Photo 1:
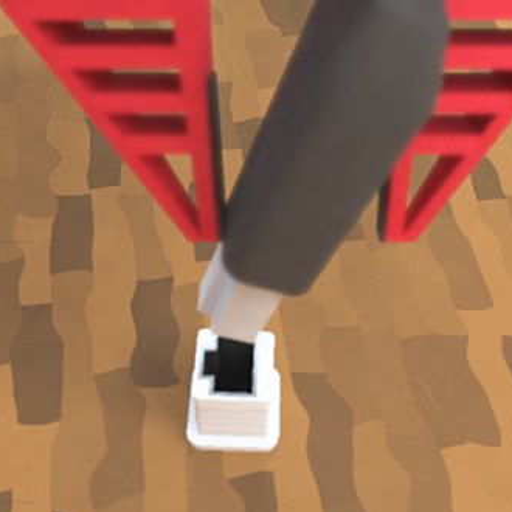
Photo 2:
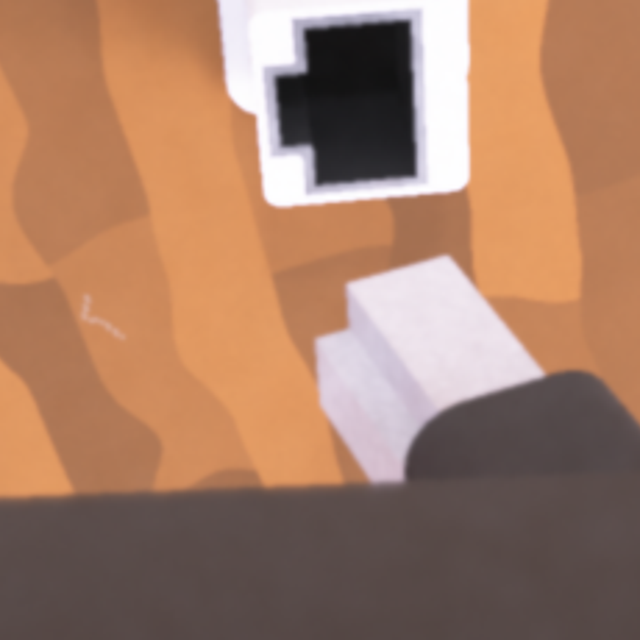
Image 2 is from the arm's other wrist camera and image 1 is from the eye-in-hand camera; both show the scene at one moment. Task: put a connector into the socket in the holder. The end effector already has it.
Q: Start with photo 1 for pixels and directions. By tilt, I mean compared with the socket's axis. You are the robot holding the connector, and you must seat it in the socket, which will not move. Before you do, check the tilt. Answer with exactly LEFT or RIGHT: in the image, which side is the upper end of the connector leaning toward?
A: RIGHT
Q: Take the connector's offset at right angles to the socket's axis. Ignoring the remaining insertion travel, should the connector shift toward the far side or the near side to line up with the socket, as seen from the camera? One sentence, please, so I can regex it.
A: It should shift toward the far side.
